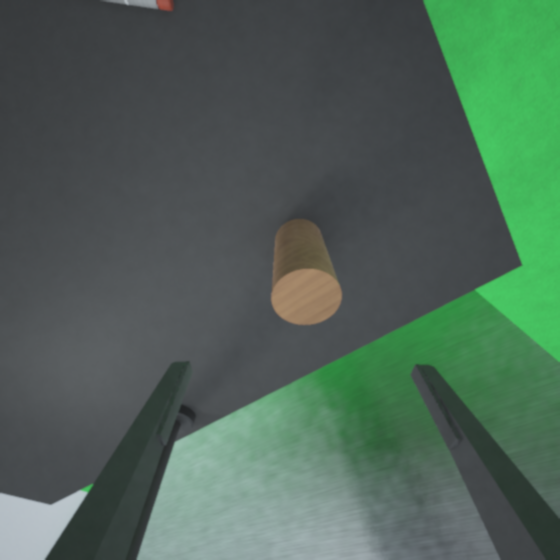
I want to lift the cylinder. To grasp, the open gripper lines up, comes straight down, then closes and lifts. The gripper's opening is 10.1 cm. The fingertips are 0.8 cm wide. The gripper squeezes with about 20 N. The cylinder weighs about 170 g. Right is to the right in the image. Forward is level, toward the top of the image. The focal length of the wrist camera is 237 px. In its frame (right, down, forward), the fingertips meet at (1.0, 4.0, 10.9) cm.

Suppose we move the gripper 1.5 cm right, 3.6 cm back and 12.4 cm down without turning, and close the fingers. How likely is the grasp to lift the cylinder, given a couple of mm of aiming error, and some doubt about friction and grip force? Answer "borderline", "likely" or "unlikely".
likely

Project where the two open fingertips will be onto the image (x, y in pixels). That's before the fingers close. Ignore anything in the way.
(254, 281) and (358, 283)
